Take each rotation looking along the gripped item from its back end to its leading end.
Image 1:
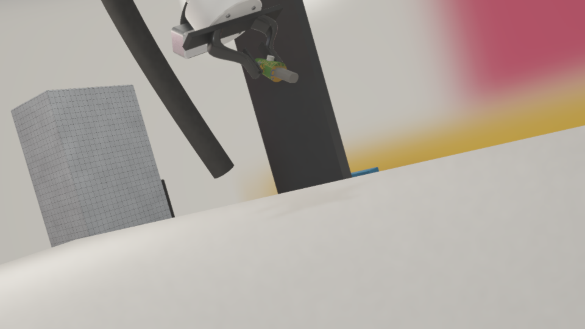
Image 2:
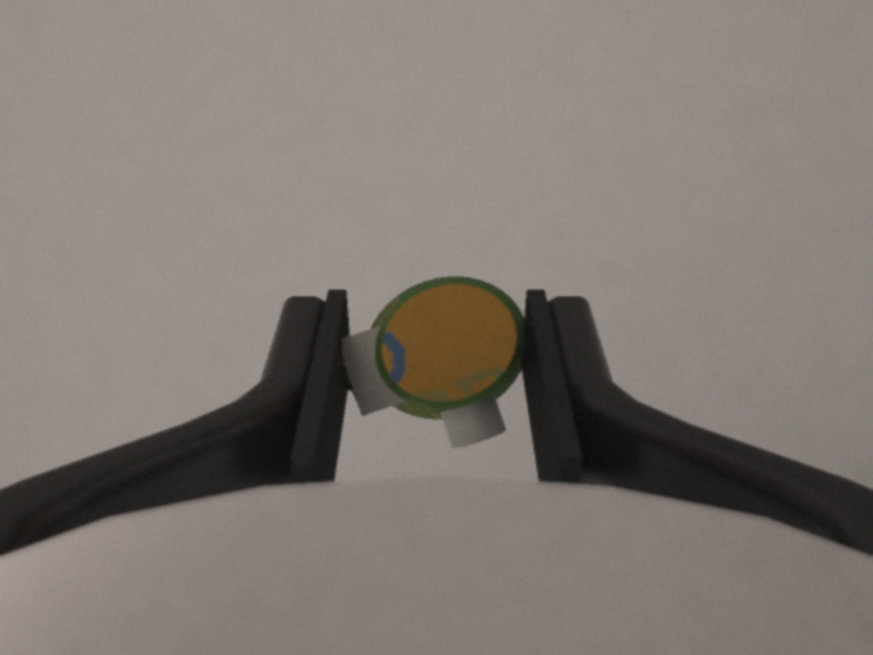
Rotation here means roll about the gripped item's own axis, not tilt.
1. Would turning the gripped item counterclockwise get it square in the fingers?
No
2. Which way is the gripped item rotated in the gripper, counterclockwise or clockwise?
Counterclockwise
